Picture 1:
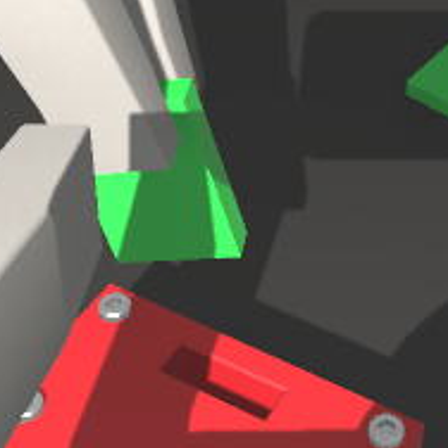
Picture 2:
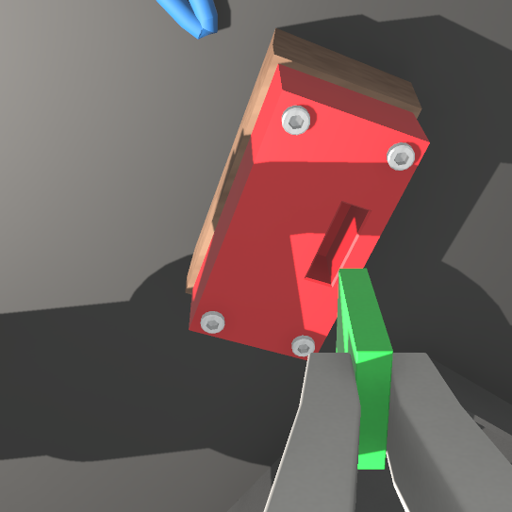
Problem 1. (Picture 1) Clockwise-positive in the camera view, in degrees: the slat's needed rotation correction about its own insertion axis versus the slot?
21°

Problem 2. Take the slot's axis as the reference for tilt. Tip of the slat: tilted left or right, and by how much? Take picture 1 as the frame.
Right by 13°

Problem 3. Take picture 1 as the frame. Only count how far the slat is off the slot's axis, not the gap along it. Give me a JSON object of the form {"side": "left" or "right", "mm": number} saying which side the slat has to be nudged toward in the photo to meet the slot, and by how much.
{"side": "right", "mm": 5.7}

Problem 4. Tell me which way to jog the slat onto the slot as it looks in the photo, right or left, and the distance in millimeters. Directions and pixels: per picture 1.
Right, 5.7 millimeters

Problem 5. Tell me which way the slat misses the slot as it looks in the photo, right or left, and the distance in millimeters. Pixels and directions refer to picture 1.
Left, 5.7 millimeters
